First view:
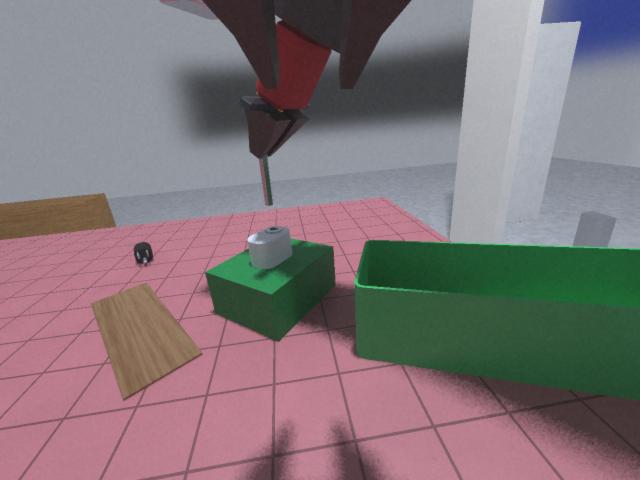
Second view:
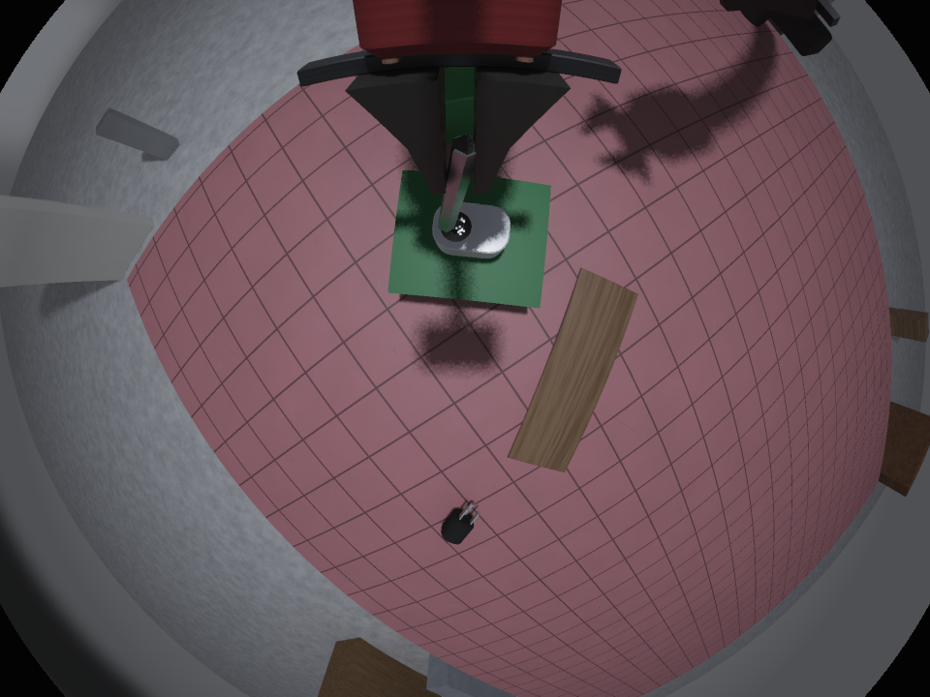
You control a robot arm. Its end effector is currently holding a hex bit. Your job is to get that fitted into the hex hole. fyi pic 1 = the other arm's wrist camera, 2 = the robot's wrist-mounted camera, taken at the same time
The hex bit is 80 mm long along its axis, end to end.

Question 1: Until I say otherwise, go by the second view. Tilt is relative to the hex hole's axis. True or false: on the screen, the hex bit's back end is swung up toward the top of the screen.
True
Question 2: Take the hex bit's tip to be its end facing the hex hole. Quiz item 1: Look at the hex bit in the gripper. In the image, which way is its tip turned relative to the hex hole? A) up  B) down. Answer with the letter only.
B
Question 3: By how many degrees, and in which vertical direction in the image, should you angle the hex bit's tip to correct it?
7° up
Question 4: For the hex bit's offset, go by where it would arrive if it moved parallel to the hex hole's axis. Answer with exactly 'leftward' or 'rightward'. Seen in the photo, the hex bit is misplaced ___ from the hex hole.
leftward
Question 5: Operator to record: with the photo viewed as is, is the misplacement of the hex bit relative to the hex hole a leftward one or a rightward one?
Leftward
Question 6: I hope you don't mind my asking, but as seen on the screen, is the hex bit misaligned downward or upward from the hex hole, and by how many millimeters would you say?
Downward, 4.7 mm
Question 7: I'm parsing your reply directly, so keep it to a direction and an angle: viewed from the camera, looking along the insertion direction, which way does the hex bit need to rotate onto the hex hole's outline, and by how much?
clockwise 6°
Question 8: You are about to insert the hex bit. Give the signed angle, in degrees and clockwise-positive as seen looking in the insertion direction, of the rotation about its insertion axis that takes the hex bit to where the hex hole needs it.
+6°
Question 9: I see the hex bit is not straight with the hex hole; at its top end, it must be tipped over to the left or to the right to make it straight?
It must be tipped to the left.
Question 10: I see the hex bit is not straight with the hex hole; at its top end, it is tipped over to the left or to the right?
It is tipped to the right.
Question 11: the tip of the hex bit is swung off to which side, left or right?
left
